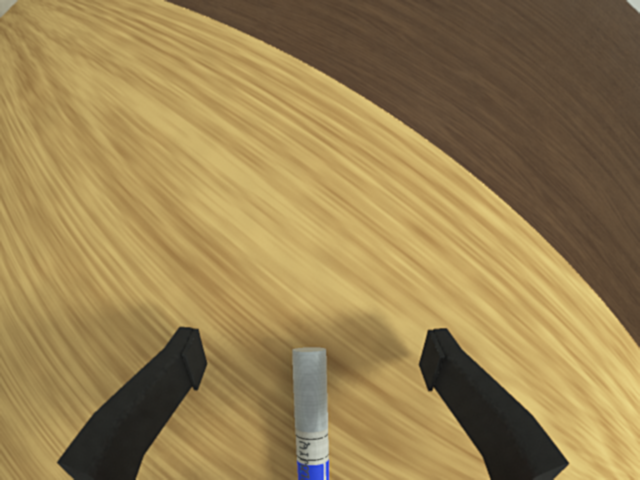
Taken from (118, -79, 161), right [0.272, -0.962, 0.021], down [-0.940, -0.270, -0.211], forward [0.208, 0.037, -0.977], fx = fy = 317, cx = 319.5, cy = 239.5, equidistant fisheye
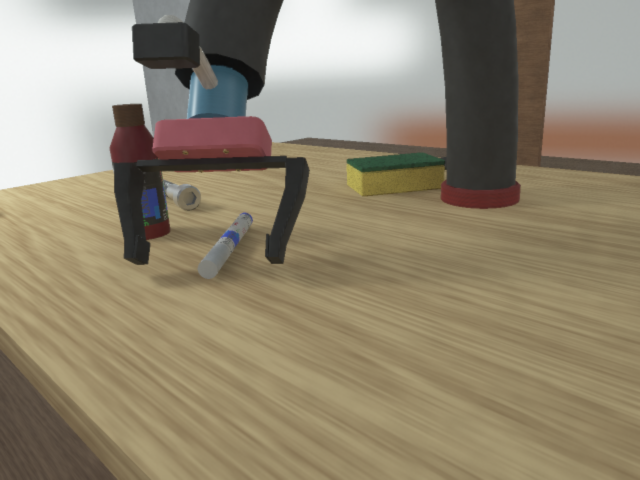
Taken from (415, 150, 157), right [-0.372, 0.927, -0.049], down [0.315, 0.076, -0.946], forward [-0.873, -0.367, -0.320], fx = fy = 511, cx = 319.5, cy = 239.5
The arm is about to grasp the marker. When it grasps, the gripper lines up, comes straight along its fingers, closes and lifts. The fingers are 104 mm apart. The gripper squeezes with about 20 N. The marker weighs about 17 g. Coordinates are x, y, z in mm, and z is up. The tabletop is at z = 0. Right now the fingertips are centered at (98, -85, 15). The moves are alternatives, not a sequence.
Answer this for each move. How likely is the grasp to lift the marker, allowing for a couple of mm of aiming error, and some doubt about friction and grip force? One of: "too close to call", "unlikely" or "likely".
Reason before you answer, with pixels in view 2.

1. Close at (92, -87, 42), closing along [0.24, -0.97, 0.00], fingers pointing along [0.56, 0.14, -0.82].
Open fingertips: (140, 227) and (265, 226)
Their height above the table: 42 mm
Way in: clear.
Between the pads: nothing. They close 24 mm short of it.
Answer: unlikely

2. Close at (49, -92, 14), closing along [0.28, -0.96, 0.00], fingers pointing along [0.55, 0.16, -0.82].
Open fingertips: (173, 243) and (287, 241)
Their height above the table: 14 mm
Way in: clear.
The fingers overlap it by 10 mm from their tips.
Width at the pads: 15 mm
Once gripped, the pads press on it about 5° from head-on.
Weight: about 17 g
Center of mass: (228, 241)
The pads can hold that.
Answer: likely

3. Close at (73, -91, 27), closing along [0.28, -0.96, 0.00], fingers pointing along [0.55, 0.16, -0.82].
Open fingertips: (154, 238) and (274, 236)
Their height above the table: 27 mm
Way in: clear.
Between the pads: nothing. They close 5 mm short of it.
Answer: unlikely
